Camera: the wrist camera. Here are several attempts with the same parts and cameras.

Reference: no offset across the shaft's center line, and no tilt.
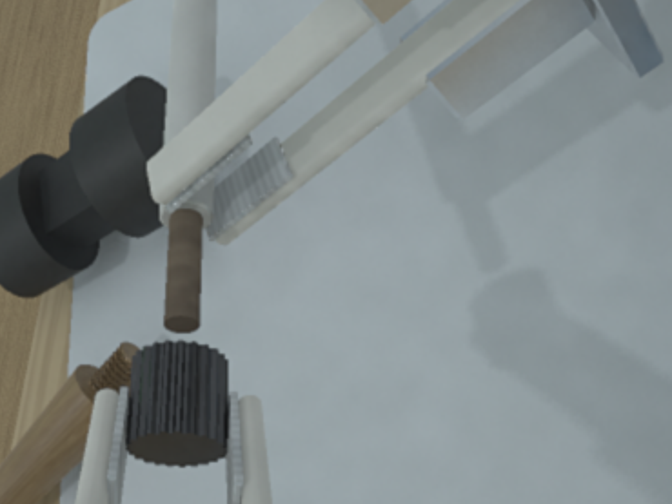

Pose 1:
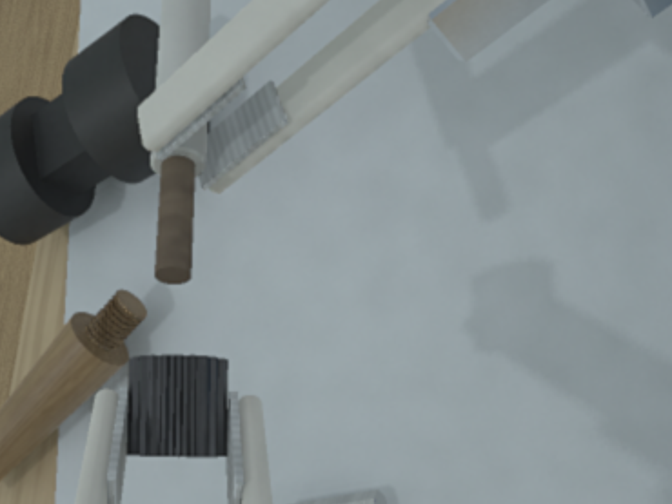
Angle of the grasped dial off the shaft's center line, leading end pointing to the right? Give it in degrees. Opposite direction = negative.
-2

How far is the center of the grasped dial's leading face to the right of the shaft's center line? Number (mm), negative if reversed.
2.0

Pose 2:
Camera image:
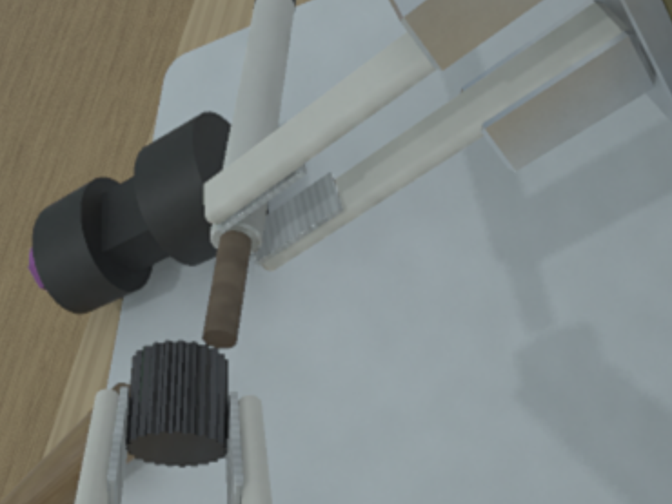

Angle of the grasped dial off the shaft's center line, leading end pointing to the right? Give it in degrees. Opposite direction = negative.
-8

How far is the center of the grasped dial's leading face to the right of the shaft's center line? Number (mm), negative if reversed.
-7.5

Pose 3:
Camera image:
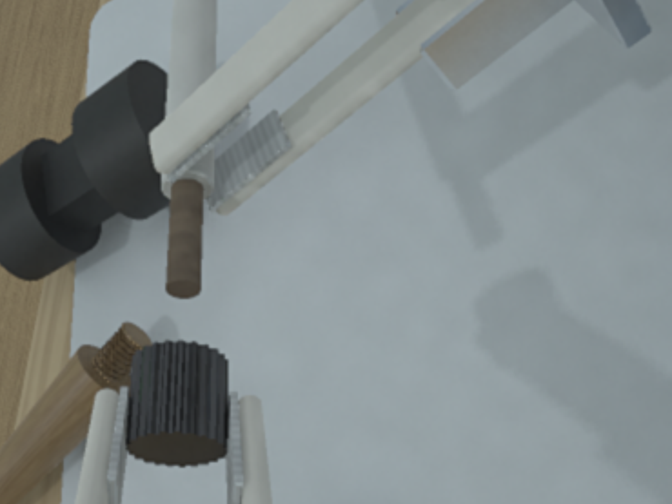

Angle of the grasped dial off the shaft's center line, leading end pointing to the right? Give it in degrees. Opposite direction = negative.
0

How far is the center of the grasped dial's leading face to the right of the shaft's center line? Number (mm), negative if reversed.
0.0

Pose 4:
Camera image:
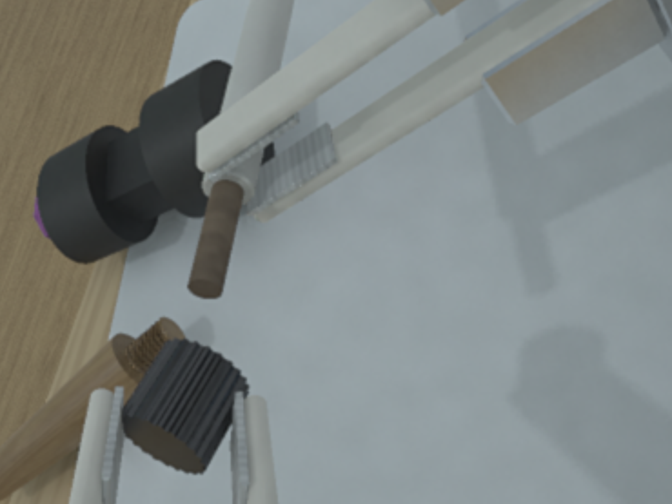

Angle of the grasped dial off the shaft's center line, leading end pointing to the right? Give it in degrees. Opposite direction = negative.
17

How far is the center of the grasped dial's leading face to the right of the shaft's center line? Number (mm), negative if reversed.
4.0

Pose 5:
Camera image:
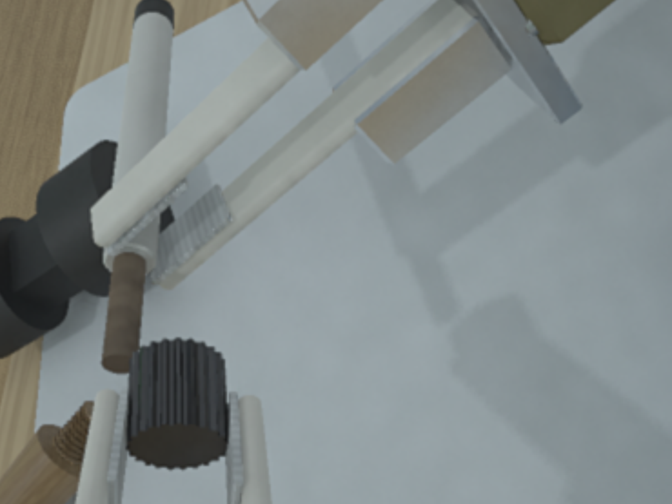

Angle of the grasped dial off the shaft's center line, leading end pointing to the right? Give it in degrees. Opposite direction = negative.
-2

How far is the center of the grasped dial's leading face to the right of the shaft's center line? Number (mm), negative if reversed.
12.4

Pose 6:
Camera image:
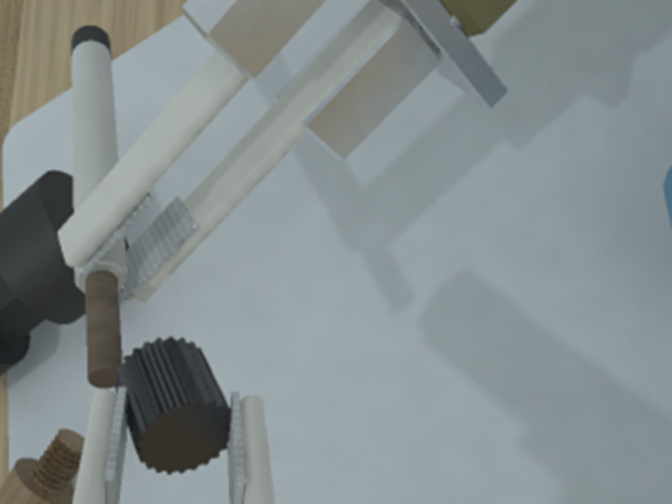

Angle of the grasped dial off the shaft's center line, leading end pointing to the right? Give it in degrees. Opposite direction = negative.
-11

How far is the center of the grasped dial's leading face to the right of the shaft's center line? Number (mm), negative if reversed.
12.0

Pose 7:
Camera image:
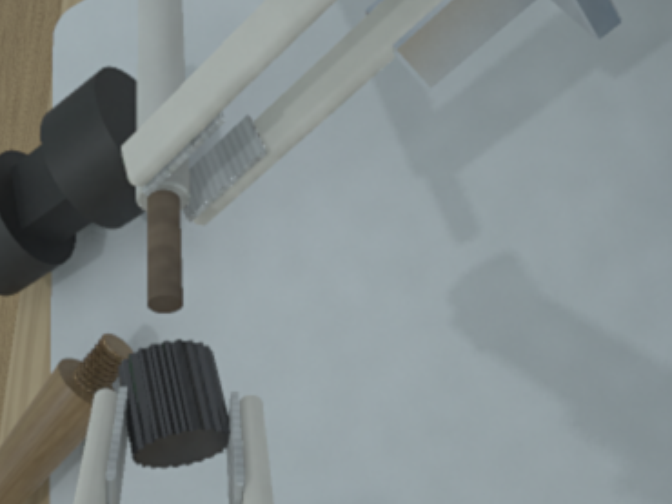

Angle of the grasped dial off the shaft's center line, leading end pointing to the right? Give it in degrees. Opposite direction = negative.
-10

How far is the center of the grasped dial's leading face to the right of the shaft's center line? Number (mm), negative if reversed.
-0.1
